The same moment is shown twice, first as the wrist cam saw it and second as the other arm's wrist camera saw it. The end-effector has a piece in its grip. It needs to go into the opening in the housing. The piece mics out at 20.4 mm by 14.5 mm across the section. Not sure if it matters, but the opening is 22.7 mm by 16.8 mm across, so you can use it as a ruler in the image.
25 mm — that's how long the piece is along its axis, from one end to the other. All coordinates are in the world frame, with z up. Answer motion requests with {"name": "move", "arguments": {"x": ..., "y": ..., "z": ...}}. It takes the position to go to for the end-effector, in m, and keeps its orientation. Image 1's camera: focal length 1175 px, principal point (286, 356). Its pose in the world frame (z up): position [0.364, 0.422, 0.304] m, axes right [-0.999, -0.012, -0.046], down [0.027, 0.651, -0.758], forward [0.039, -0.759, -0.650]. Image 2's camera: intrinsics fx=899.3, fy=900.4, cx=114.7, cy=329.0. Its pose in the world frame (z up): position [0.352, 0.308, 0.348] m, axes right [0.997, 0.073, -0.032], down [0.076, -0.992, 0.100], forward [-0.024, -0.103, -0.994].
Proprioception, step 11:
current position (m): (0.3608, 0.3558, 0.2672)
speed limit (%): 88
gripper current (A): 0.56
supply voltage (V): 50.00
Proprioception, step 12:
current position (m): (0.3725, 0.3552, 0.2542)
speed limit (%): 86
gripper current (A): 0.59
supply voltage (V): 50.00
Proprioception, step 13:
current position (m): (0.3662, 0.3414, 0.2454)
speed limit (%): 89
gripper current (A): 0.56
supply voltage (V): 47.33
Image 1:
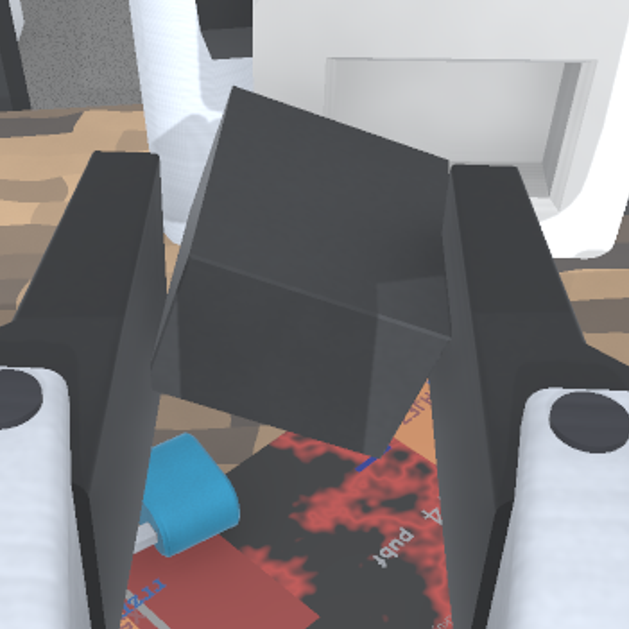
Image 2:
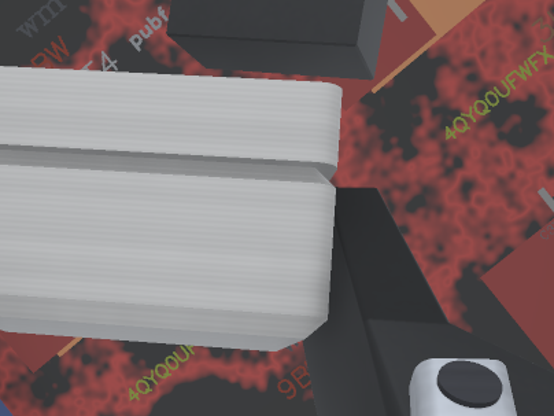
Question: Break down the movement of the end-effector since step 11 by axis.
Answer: (0.0054, -0.0144, -0.0218)
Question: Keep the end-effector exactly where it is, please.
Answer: {"name": "move", "arguments": {"x": 0.3662, "y": 0.3414, "z": 0.2454}}
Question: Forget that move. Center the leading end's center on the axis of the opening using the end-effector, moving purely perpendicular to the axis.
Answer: {"name": "move", "arguments": {"x": 0.3530, "y": 0.3411, "z": 0.2438}}
